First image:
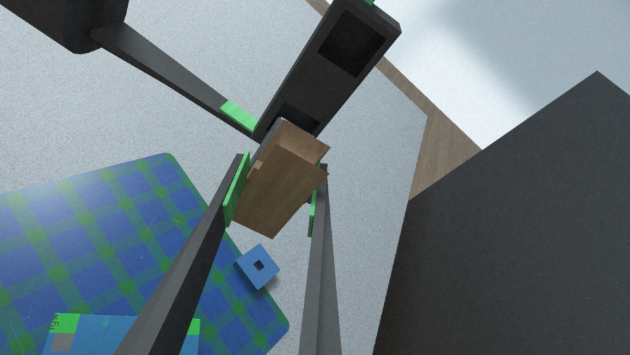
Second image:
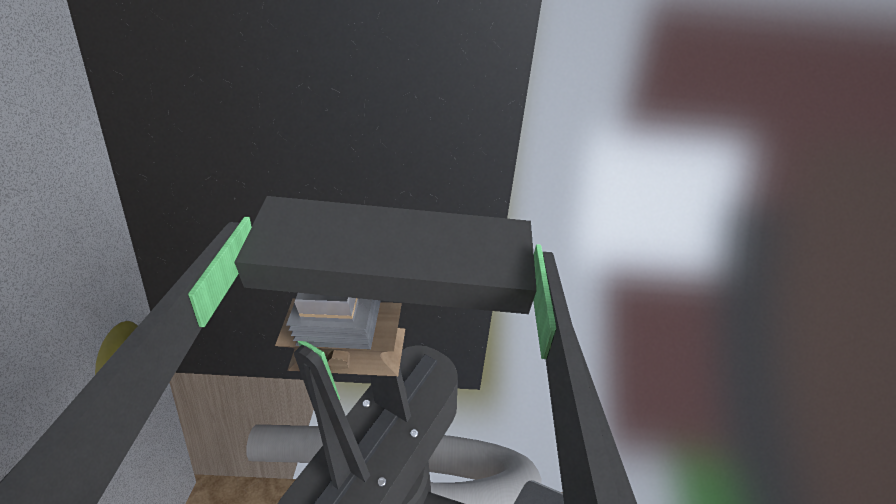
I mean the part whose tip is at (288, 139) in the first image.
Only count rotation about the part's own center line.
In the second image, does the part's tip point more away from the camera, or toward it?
Toward
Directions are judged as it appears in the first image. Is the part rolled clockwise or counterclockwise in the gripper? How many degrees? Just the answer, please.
28 deg clockwise
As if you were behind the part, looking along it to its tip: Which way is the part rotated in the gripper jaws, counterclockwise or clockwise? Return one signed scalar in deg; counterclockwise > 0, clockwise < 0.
-28
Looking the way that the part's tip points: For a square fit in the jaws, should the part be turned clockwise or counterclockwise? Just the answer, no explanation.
Counterclockwise
